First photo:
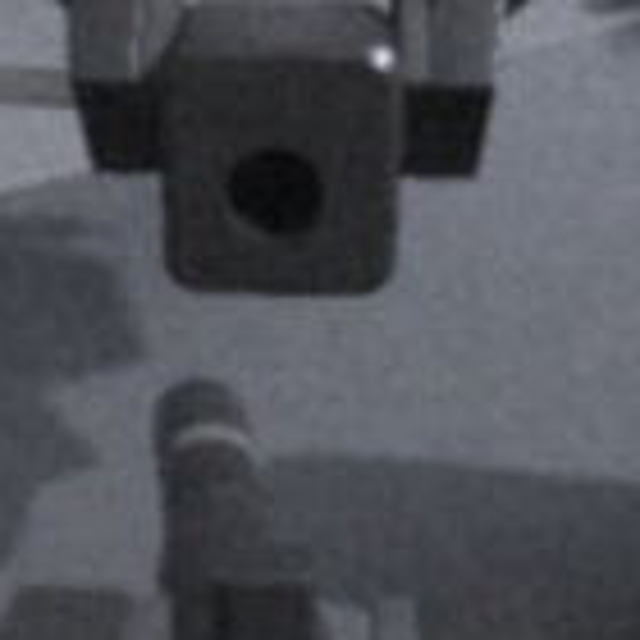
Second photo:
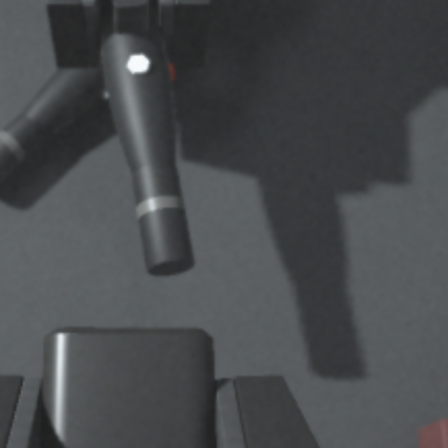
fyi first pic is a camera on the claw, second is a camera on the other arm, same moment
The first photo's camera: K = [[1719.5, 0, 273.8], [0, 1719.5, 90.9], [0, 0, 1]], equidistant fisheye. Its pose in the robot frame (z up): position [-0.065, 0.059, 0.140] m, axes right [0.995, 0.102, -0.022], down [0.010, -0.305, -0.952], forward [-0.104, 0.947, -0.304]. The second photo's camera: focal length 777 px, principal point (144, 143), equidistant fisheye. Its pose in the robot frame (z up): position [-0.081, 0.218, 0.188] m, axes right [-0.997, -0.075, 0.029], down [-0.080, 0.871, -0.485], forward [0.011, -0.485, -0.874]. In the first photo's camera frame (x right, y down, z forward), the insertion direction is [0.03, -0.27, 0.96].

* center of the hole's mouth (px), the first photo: (273, 196)
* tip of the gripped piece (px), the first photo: (198, 418)
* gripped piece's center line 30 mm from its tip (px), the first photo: (238, 630)
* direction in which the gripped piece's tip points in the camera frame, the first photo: [-0.12, -0.28, 0.95]
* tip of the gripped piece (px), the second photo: (171, 268)
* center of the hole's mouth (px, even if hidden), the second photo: (134, 348)
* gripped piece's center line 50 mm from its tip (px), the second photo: (126, 9)
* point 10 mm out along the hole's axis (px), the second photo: (134, 276)
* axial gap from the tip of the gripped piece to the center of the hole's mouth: 15.4 mm
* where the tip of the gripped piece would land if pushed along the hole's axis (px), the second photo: (172, 366)
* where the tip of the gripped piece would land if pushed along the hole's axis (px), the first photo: (210, 339)
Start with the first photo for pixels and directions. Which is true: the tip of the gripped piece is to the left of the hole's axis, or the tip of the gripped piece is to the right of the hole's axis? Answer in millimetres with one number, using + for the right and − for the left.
-4.0
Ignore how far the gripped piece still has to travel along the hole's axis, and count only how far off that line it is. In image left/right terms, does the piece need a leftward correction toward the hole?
No
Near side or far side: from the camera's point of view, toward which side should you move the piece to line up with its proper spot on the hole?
Near side
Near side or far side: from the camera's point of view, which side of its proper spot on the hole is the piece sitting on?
Far side
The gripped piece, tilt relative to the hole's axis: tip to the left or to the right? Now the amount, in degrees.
left, 9 deg
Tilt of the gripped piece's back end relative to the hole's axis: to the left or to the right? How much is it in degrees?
right, 9 deg
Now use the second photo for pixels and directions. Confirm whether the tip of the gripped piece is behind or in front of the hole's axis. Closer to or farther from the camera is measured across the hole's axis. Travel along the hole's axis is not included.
behind
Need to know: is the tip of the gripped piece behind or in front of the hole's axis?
behind
